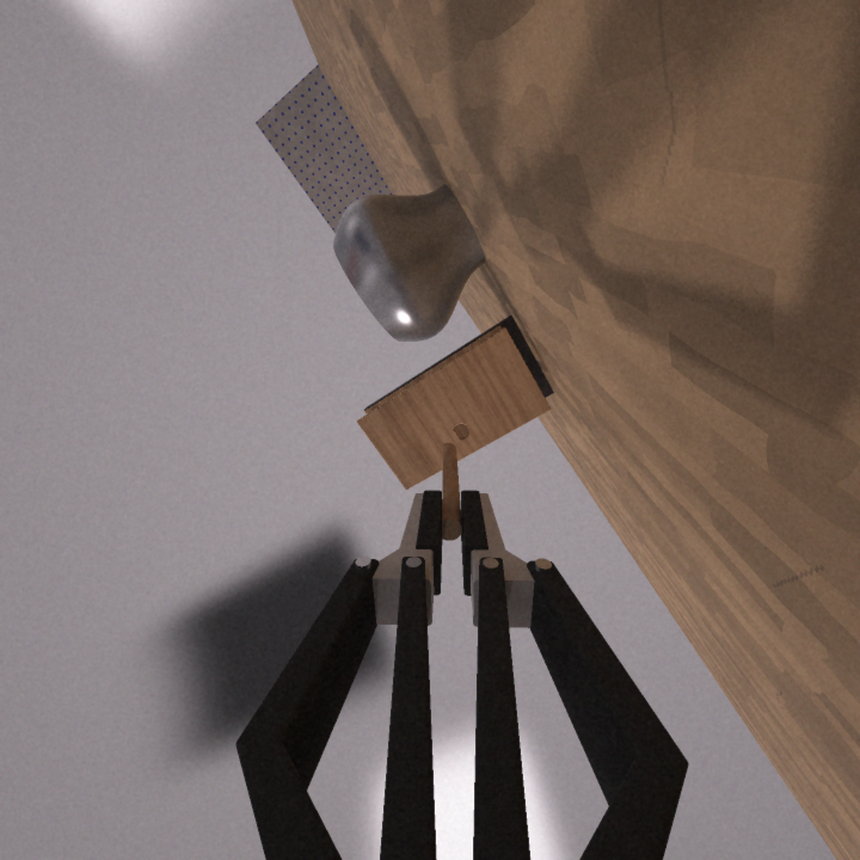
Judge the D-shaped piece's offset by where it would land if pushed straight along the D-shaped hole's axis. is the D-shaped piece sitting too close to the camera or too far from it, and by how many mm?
too close to the camera, 2 mm
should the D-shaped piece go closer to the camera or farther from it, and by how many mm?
farther from the camera, 2 mm
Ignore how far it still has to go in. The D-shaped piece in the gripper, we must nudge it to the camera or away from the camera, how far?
Away from the camera, 2 mm.
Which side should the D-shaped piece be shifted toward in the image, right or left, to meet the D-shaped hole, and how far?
Right, 9 mm
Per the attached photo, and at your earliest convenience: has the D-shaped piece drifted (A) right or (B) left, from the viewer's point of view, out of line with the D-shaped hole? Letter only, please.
B
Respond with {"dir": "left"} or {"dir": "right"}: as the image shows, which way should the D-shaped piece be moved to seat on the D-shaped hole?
{"dir": "right"}
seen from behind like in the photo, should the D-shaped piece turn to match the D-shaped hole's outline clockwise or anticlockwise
anticlockwise
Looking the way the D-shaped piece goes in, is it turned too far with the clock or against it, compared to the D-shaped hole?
With it
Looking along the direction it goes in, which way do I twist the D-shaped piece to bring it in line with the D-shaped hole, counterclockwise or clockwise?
Twist it 31° counterclockwise.
